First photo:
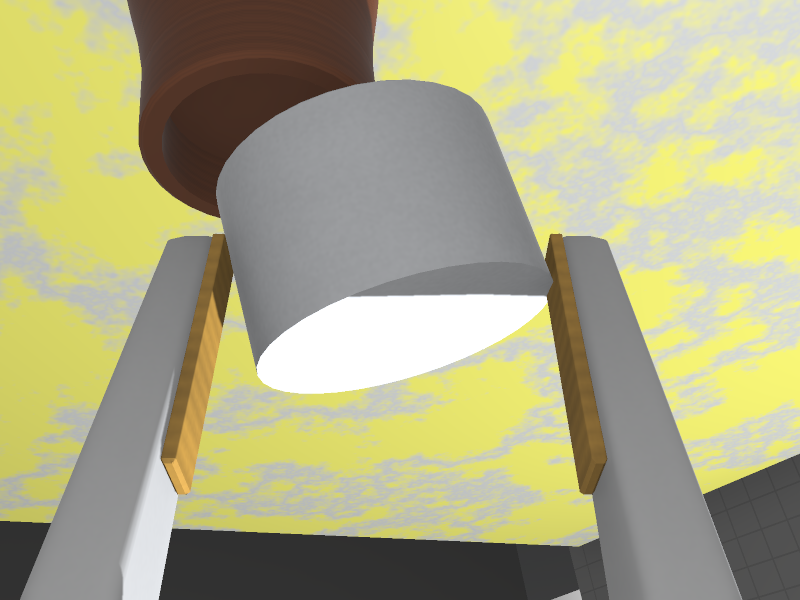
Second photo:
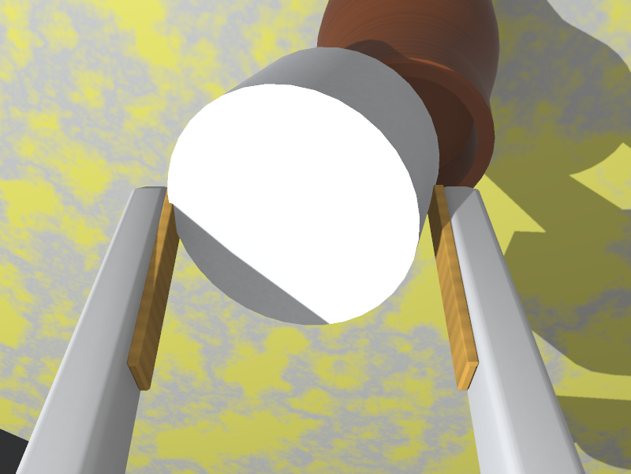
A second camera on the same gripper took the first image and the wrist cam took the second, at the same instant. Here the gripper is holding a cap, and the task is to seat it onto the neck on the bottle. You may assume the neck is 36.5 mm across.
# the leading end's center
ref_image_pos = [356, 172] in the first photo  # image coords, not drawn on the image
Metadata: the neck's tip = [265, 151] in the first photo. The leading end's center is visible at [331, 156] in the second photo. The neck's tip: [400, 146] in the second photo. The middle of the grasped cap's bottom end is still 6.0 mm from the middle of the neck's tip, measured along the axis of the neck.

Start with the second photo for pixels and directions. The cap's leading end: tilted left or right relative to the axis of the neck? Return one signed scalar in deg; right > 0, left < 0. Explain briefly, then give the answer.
Leading end at [331, 156]
20 mm back along its center line: [300, 198]
If it were straight, that would be at [317, 218]
The difference has a component of 19.2 px left
At about 5.92 px/mm, that's 19.2 / 5.92 = 3.2 mm
Its back end leans asin(3.2 / 20) = 9° that way, so its leading end points right
Final answer: 9
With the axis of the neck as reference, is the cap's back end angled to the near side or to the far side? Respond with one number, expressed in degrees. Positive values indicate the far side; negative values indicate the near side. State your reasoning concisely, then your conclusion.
Leading end at [331, 156]
20 mm back along its center line: [300, 198]
If it were straight, that would be at [317, 218]
The difference has a component of 15.8 px to the near side
At about 4.75 px/mm, that's 15.8 / 4.75 = 3.3 mm
Its back end leans asin(3.3 / 20) = 9° that way, so its leading end points to the far side
Final answer: -9
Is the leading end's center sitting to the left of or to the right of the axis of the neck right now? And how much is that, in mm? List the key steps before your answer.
Leading end at [331, 156], neck at [400, 146]
Gap along the axis ≈ 6.0 mm
Pushed straight on, it lands at [334, 140]
Its miss has a component of 66.0 px left
Scale that way ≈ 4.98 px/mm
Offset = 66.0 / 4.98 = 13.3 mm
Final answer: 13.3 mm left
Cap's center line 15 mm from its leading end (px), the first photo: [384, 260]
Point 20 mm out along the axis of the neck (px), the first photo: [271, 257]
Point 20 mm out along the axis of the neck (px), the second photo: [397, 205]
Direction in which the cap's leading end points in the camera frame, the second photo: [0.28, -0.46, 0.84]
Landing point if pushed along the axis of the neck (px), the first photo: [352, 143]
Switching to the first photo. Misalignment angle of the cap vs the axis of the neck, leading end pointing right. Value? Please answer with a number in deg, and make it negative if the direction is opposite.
-9
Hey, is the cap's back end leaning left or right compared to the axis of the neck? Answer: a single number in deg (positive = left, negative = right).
-9
